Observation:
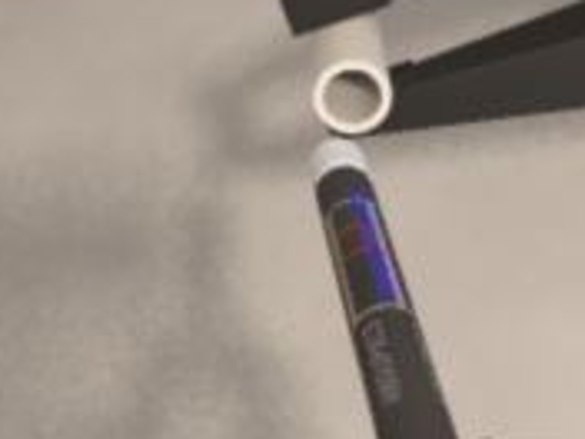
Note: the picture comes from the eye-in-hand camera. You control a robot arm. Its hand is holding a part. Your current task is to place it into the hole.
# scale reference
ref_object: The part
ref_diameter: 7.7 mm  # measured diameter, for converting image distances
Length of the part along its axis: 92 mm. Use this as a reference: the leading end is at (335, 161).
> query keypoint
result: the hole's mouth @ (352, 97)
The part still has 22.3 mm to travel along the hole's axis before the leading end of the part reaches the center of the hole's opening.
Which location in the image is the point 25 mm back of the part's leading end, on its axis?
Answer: (361, 249)
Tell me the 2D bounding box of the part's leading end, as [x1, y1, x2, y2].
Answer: [315, 142, 355, 179]
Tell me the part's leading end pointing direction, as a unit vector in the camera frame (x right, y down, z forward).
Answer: [-0.17, -0.47, 0.87]
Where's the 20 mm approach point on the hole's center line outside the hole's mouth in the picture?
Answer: (359, 152)
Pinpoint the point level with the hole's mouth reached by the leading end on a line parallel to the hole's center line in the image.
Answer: (329, 98)
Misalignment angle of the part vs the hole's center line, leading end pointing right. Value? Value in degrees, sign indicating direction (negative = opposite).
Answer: -5
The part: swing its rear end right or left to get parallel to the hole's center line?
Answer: left
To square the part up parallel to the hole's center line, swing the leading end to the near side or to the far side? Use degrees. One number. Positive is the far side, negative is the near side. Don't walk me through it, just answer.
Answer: 1
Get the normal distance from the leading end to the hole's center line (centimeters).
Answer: 0.34
